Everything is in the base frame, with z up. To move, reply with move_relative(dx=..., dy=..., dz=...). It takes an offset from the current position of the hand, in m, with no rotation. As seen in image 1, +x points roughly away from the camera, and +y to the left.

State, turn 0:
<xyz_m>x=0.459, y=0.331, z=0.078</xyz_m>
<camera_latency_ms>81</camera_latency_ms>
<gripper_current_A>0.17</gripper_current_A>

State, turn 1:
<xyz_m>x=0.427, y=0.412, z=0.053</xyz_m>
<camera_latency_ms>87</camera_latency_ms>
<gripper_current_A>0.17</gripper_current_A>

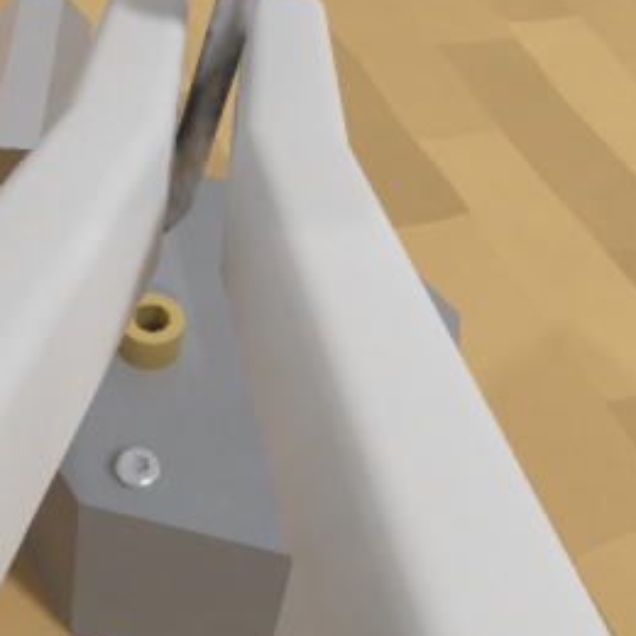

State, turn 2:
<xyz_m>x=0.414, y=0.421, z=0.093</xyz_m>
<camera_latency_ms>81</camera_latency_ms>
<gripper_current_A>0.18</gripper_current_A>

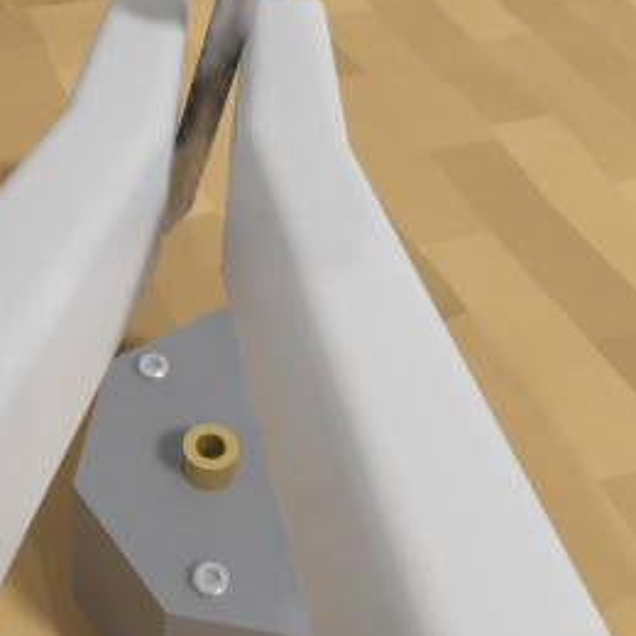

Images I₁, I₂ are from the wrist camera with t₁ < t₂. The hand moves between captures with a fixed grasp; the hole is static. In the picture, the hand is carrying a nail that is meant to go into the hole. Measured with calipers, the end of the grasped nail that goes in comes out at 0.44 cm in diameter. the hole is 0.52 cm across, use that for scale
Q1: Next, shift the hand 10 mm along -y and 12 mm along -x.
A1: move_relative(dx=-0.012, dy=-0.010, dz=0.000)
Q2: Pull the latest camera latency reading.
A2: 81 ms
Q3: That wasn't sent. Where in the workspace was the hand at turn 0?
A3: x=0.459, y=0.331, z=0.078
